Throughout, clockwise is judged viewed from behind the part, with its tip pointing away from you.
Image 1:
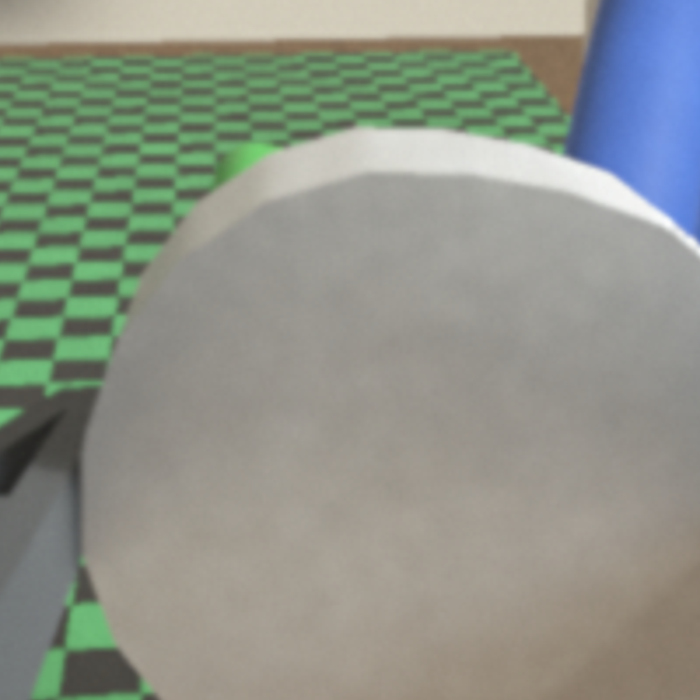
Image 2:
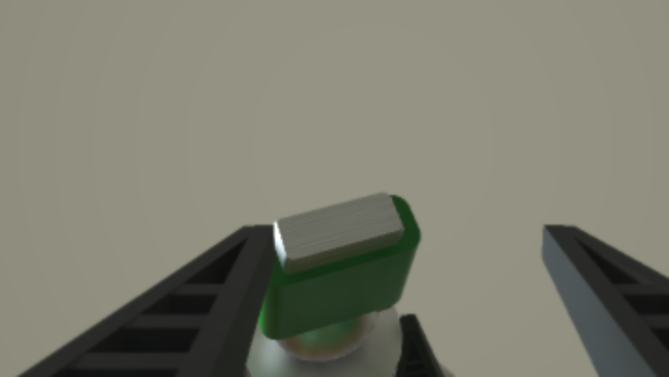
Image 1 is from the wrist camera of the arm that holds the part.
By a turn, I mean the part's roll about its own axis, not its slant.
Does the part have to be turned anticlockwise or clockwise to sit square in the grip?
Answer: anticlockwise
